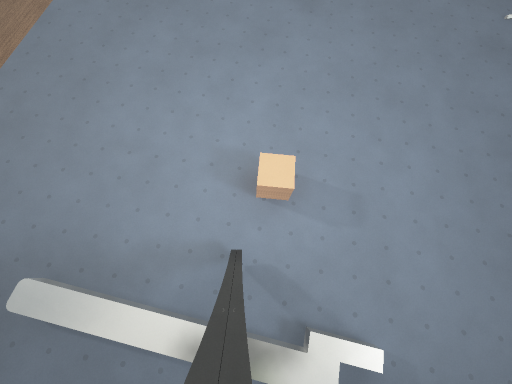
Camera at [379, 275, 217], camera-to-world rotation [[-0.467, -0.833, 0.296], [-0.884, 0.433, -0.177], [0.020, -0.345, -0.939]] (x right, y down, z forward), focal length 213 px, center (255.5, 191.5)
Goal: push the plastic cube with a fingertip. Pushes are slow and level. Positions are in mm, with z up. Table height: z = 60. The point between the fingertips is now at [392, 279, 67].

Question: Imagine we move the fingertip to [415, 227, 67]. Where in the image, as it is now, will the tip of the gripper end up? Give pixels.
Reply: [285, 193]

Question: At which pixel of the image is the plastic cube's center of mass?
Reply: [274, 177]

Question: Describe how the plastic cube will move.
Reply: It slides, and turns counterclockwise by about 20° (seen from above).

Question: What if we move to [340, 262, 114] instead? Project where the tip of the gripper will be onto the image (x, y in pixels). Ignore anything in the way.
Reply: [322, 343]

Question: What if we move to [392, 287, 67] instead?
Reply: [225, 261]

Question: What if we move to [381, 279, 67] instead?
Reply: [244, 269]
